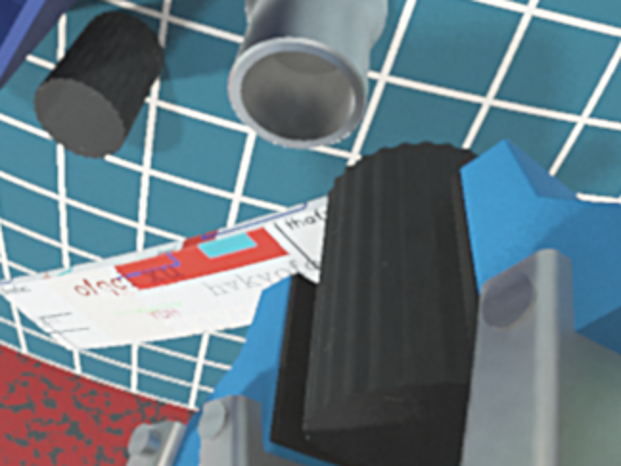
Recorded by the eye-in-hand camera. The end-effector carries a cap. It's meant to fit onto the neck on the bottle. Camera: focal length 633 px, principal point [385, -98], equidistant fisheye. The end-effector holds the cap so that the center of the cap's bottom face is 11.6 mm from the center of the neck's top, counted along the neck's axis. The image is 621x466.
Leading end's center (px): [419, 209]
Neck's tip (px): [296, 98]
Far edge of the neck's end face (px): [297, 149]
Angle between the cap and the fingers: 0°
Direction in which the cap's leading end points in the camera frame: [0.00, -0.33, 0.94]
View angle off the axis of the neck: 38°
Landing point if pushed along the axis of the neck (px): [416, 148]
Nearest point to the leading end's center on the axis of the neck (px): [284, 157]
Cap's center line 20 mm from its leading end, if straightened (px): [426, 344]
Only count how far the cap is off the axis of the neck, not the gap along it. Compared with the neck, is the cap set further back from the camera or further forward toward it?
Further back
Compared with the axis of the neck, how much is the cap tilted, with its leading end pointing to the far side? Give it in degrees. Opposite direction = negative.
0
